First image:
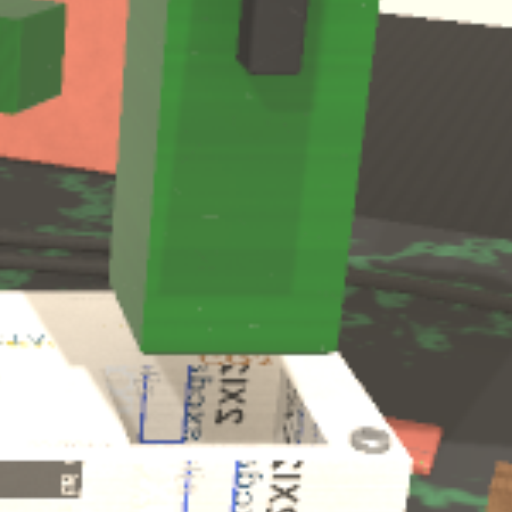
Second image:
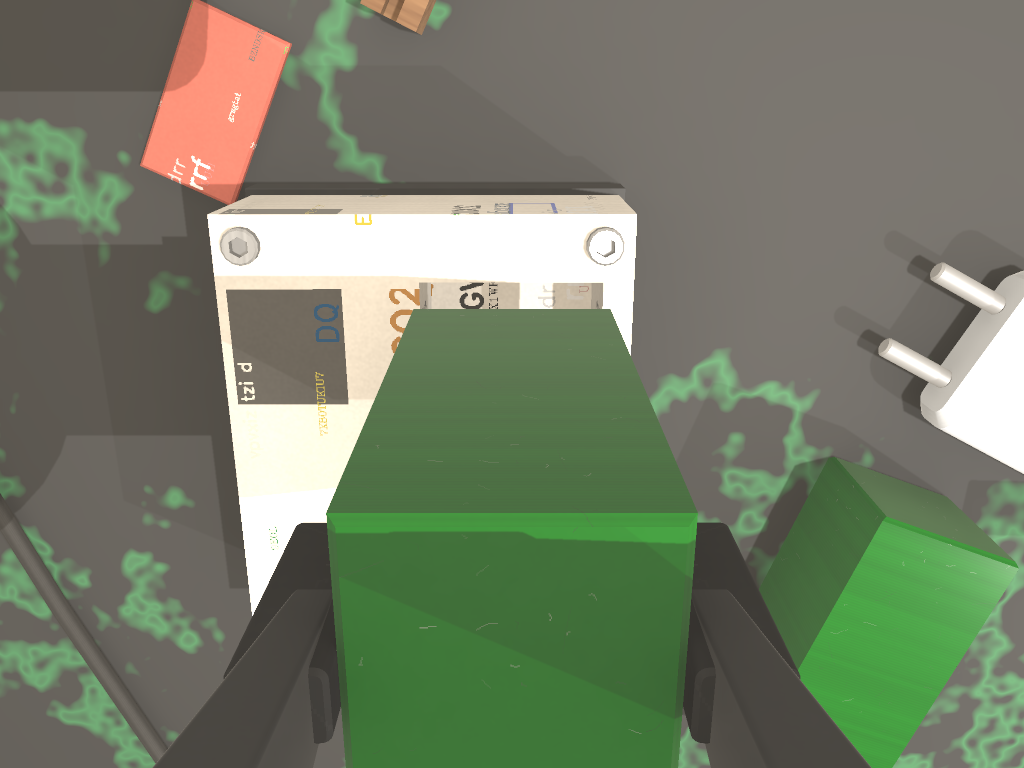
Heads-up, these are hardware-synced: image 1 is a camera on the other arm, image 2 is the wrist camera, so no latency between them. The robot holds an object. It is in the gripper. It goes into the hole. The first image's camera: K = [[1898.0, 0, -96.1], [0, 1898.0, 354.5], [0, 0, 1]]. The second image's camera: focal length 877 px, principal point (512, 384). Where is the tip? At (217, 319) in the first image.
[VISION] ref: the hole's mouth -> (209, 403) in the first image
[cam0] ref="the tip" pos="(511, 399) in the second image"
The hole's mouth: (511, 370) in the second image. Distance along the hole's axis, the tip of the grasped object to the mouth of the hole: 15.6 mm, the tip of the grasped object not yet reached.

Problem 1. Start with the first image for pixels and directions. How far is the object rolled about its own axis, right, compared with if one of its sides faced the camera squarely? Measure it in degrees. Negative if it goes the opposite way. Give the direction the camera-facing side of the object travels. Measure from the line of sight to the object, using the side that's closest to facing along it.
14
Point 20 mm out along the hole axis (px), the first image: (220, 295)
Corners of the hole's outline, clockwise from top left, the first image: (98, 365), (281, 365), (330, 445), (130, 445)
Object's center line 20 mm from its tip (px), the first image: (227, 207)
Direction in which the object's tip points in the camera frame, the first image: [-0.02, 0.92, 0.39]
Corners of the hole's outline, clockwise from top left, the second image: (419, 282), (603, 282), (597, 452), (425, 452)
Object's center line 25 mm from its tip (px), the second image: (511, 459)
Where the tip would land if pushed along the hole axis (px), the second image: (511, 370)
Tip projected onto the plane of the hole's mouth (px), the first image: (208, 403)
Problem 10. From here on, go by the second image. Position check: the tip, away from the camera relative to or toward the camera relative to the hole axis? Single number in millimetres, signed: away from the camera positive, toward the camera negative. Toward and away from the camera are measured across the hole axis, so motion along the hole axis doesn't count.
0.2
